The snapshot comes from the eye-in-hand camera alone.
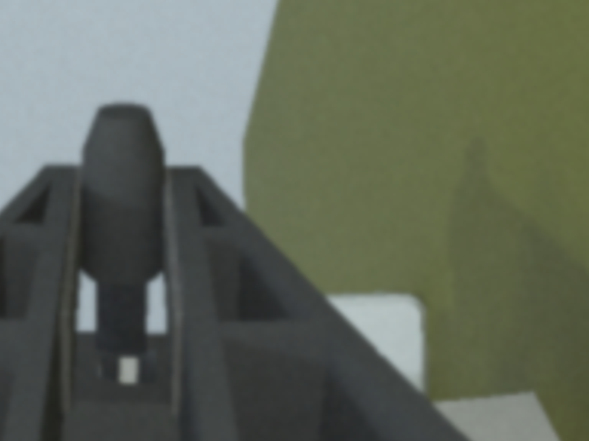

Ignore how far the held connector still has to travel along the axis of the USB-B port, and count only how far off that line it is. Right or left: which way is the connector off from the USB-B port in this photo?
It's off to the left.
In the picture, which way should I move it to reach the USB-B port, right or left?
right
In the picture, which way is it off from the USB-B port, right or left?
left
